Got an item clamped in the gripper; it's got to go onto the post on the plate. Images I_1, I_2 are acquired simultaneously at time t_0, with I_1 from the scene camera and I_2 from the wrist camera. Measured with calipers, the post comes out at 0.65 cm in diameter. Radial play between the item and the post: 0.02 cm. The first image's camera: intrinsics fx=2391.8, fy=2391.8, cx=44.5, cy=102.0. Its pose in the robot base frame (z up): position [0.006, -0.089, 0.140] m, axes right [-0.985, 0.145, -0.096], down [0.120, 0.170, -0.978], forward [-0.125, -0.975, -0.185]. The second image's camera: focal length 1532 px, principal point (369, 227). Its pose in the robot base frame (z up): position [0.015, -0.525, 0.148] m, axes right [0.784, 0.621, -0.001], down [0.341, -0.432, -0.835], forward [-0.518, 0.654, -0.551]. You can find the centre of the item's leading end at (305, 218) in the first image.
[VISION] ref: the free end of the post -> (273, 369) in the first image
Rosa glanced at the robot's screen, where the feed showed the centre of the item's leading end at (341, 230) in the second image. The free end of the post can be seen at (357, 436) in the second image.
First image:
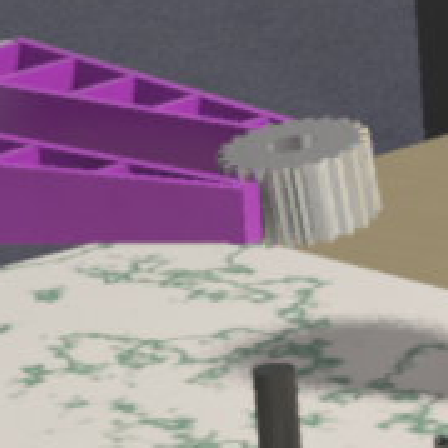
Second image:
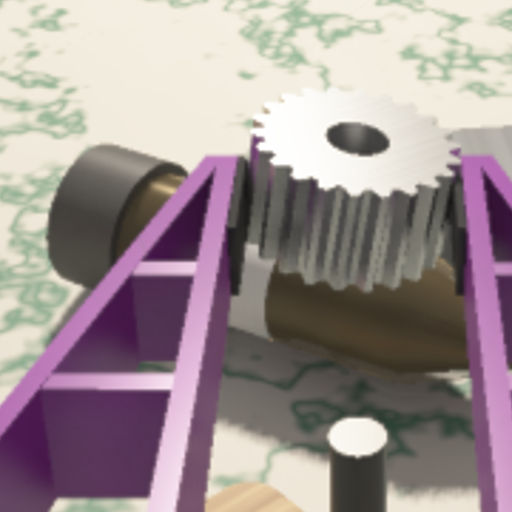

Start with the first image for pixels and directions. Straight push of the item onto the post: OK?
Not yet. Swing the item's top 6° right and 7° to the far side, pivoting on its bottom. Shift the item 6 mm left and 3 mm to the far side. Then push it straight on.
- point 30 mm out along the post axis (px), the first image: (257, 172)
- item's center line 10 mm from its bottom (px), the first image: (294, 154)
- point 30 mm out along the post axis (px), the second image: (356, 213)
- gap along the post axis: 23 mm
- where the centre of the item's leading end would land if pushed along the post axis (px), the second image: (344, 397)
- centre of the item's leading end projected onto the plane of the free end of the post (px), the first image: (317, 372)

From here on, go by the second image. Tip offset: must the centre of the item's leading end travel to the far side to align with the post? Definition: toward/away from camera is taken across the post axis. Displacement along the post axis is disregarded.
no
